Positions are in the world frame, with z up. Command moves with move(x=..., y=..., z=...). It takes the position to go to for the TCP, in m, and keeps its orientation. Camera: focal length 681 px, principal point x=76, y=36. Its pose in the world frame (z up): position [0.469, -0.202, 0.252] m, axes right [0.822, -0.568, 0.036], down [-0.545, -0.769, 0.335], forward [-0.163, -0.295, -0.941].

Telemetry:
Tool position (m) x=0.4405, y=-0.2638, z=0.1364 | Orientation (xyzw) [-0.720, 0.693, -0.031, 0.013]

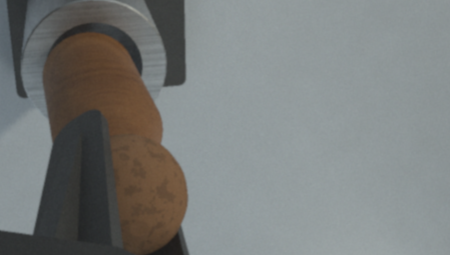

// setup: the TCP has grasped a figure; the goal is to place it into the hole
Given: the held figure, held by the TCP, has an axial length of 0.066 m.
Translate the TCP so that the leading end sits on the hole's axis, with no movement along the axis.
move(x=0.4425, y=-0.2636, z=0.1364)
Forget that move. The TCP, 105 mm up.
move(x=0.4405, y=-0.2638, z=0.2414)
